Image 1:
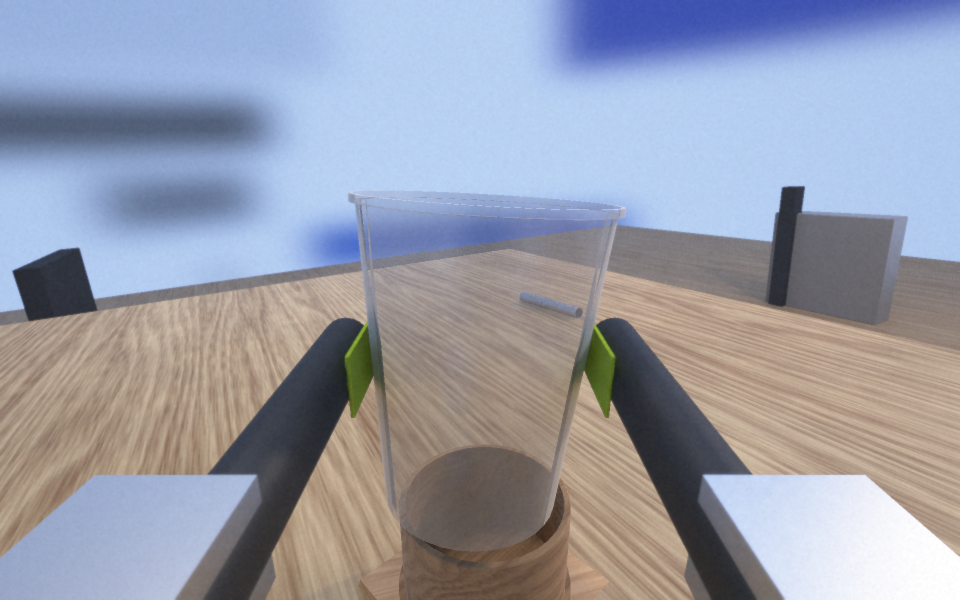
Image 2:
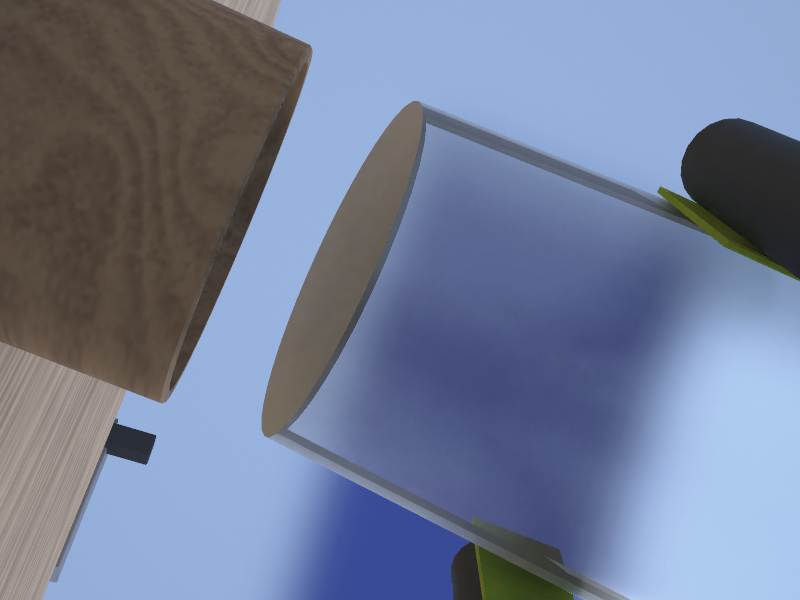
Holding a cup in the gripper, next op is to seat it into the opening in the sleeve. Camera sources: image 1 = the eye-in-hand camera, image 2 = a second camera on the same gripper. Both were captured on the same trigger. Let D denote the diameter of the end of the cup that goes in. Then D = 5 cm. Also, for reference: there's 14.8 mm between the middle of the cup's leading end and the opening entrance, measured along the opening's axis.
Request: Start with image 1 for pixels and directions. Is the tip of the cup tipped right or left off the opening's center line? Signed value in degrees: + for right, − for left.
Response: -3.2
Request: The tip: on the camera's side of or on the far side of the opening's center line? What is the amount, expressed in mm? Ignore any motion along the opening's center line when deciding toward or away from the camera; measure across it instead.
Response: 14 mm to the camera's side
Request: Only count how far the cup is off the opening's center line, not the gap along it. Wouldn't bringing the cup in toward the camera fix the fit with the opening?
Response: No
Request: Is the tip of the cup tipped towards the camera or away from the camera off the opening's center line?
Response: towards
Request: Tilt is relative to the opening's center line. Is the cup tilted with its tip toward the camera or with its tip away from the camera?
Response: It's tilted 4.4° with its tip toward the camera.
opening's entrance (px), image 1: (484, 495)
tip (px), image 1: (470, 487)
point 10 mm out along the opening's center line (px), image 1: (485, 471)
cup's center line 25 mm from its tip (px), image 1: (474, 412)
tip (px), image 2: (336, 266)
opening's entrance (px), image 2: (240, 227)
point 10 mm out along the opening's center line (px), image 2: (301, 252)
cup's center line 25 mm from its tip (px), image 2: (492, 337)
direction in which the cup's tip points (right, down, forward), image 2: [-0.89, -0.40, -0.23]
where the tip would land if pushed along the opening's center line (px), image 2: (235, 224)
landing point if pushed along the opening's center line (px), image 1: (470, 526)
